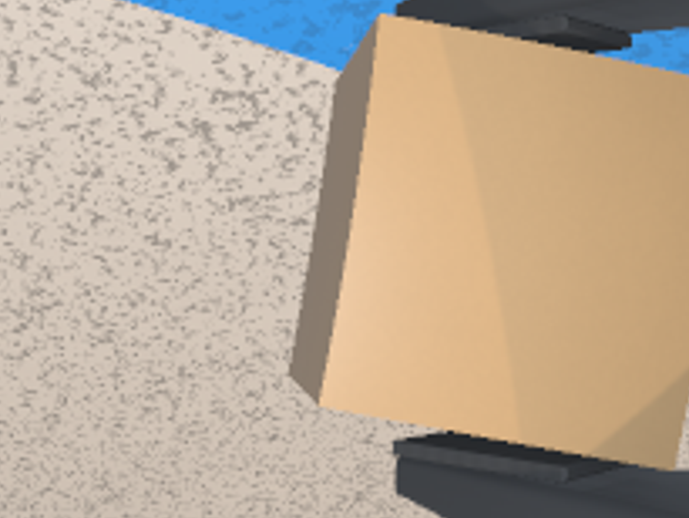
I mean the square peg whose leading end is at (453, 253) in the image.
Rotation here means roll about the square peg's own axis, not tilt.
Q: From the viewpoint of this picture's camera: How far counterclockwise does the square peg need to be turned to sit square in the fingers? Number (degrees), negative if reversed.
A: 10
